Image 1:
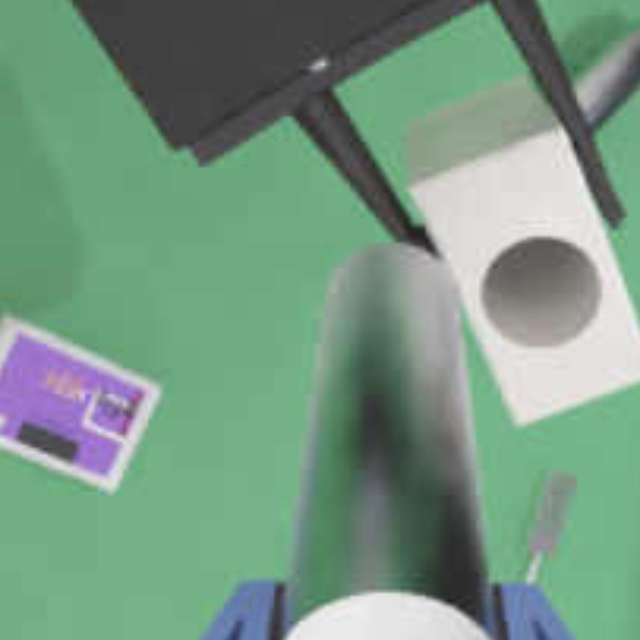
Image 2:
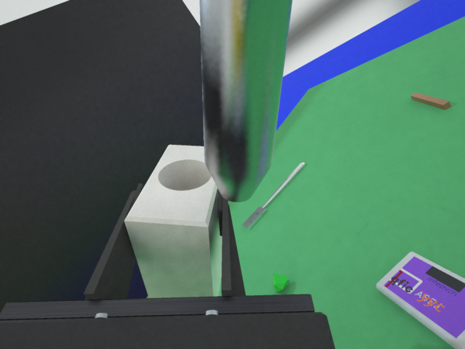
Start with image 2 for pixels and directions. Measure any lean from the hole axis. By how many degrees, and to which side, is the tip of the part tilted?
2° to the left
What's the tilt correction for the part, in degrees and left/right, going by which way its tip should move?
2° right
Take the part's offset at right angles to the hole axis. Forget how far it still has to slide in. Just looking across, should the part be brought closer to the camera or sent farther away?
farther away
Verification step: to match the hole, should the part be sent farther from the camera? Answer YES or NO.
YES
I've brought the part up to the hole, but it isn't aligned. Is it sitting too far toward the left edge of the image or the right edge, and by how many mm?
The right edge, 22 mm
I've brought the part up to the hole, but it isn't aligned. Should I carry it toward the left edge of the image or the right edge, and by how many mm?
The left edge, 22 mm
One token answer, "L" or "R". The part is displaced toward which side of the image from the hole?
R
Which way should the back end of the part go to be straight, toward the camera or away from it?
Toward the camera, by 2°.
